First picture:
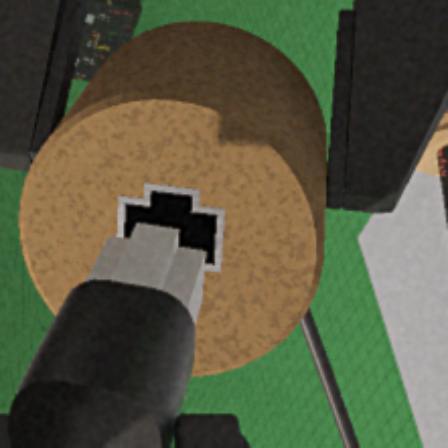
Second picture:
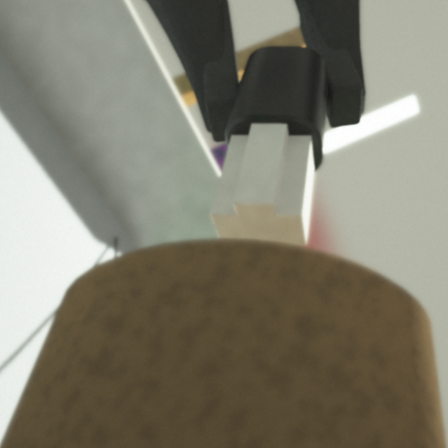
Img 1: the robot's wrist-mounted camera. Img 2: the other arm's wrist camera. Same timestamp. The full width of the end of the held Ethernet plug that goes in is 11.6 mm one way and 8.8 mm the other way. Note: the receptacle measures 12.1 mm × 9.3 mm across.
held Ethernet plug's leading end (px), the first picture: [155, 267]
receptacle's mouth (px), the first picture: [169, 233]
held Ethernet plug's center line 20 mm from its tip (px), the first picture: [117, 362]
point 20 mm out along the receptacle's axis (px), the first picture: [142, 311]
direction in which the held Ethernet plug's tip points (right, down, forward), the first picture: [0.25, -0.22, 0.94]
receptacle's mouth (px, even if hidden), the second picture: [250, 329]
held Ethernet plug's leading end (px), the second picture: [259, 231]
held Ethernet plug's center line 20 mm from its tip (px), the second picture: [278, 128]
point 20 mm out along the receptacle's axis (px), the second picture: [268, 195]
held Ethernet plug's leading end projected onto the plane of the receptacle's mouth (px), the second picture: [246, 323]
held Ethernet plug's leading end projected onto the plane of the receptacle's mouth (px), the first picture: [171, 222]
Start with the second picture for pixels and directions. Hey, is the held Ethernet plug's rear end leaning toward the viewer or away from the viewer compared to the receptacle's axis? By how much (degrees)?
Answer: 0.7° away
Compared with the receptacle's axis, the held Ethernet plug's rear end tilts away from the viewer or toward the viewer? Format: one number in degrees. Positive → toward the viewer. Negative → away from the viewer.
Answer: -0.7
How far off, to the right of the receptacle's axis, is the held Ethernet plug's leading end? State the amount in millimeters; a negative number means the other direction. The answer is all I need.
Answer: 0
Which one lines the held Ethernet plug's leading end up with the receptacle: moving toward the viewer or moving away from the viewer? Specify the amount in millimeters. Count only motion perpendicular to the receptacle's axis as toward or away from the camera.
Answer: 2 mm away
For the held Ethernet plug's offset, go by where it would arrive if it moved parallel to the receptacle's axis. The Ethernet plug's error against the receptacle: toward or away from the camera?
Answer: Toward
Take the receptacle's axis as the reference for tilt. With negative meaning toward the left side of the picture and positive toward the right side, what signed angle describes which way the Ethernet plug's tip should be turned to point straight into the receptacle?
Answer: +1.9°
